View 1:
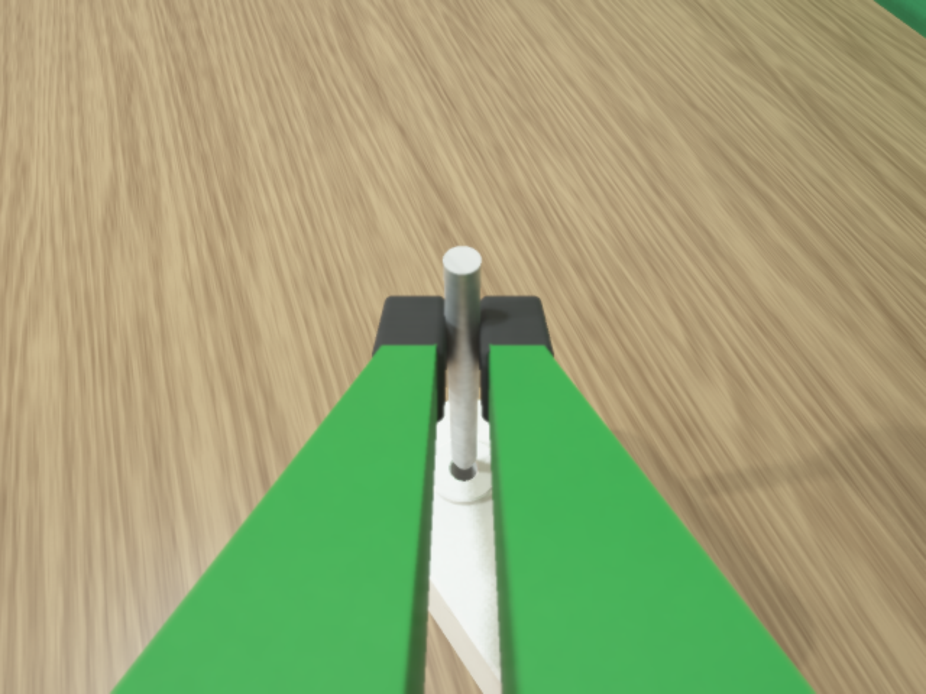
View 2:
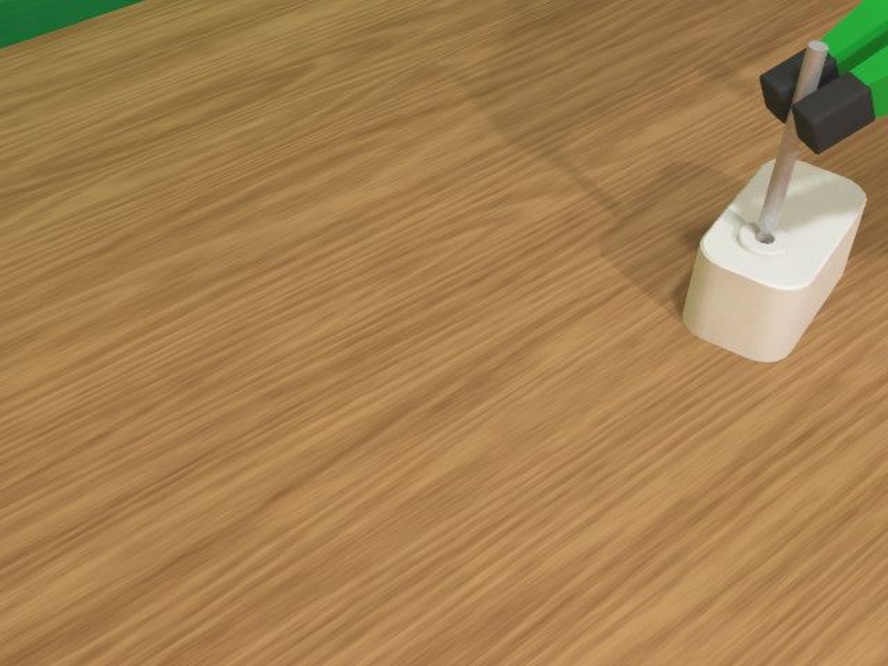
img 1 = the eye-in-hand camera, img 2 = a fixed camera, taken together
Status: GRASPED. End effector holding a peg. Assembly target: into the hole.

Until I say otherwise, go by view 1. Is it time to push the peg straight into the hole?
Yes. It's lined up and straight, so guide it straight in.

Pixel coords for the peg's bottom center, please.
(464, 462)

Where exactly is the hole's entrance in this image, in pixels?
(463, 468)

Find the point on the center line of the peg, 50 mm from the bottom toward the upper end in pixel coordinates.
(462, 301)

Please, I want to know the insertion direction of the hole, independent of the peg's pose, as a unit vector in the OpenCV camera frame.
[0.00, 0.60, 0.80]

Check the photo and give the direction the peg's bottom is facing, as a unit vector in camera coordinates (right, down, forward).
[0.01, 0.60, 0.80]

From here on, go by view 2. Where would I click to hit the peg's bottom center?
(766, 230)

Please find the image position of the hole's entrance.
(764, 237)

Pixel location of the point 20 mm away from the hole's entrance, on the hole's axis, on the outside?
(780, 178)

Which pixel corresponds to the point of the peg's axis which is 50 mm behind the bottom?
(809, 75)

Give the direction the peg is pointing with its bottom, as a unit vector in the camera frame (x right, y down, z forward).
[-0.09, 0.76, 0.65]

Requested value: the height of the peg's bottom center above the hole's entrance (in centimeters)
0.23 cm

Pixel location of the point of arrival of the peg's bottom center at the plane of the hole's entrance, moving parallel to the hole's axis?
(764, 237)

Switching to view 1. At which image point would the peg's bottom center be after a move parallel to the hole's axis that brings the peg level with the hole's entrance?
(464, 467)
